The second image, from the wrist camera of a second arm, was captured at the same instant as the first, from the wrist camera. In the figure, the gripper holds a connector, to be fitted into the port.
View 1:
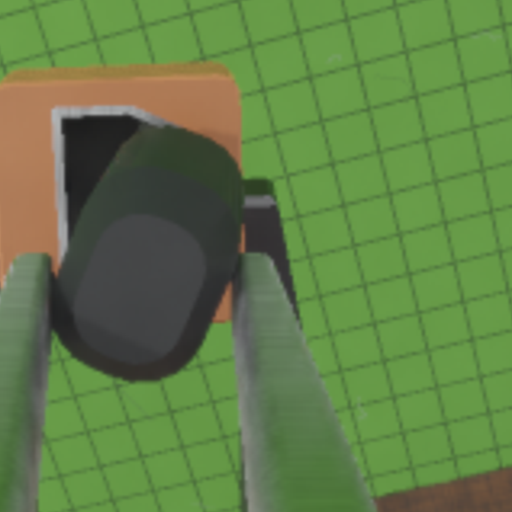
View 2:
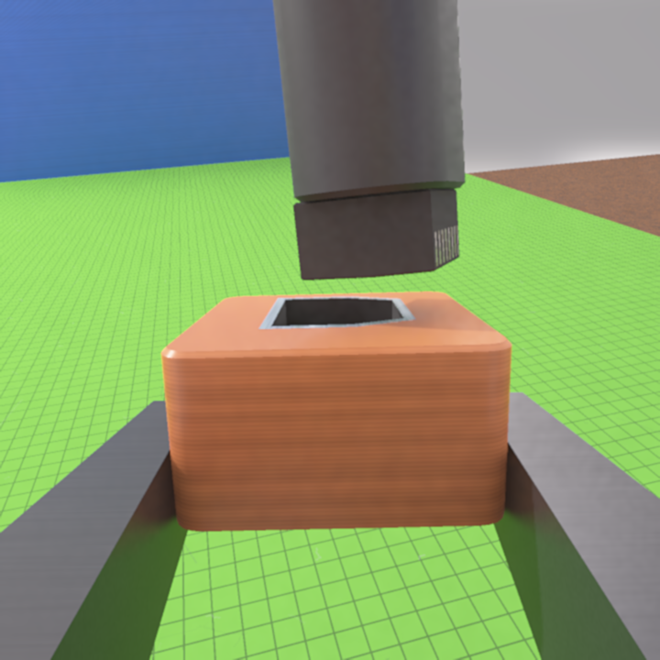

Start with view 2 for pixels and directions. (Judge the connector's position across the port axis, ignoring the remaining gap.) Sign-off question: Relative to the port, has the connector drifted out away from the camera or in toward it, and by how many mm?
In toward the camera, 1.8 mm
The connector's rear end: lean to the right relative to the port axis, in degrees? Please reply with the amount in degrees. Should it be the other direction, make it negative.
-4
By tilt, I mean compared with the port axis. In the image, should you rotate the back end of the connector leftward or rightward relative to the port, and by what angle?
Rightward, 4°
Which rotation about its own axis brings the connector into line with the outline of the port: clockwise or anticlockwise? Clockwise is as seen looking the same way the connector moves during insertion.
Anticlockwise
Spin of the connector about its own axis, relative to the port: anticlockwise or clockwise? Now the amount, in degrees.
Clockwise, 24°
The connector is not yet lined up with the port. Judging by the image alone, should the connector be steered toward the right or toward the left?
Toward the left
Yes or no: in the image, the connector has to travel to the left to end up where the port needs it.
Yes
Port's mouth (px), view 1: (120, 184)
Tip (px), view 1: (167, 205)
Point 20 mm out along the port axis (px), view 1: (117, 213)
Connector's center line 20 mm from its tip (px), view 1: (157, 236)
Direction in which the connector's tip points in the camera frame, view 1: [0.08, -0.24, 0.97]
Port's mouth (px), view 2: (338, 310)
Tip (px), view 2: (388, 267)
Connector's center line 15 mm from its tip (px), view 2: (378, 134)
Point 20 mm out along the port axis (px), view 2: (334, 139)
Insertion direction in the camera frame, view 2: [0.03, 0.98, 0.21]
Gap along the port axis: 5.3 mm
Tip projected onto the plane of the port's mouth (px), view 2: (389, 311)
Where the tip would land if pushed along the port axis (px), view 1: (167, 198)
